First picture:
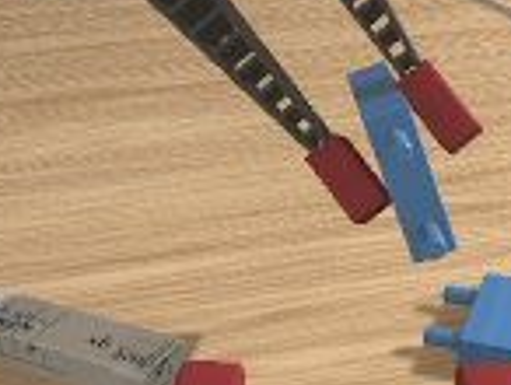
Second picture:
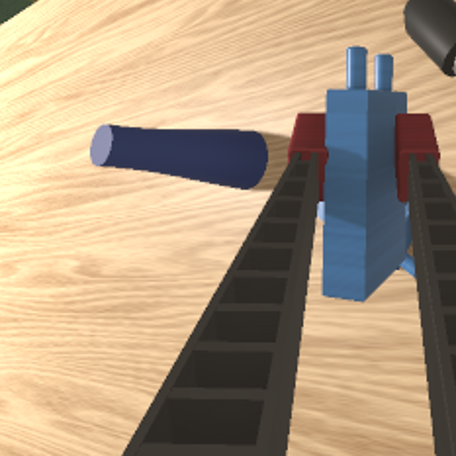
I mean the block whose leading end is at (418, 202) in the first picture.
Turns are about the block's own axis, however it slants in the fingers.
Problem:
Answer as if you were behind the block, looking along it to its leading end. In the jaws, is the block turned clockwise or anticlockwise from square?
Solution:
anticlockwise
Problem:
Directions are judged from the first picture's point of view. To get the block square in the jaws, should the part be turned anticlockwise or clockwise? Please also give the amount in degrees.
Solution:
anticlockwise, 19 degrees
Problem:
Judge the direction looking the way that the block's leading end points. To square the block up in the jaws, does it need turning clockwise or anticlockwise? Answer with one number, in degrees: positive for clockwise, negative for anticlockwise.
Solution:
19
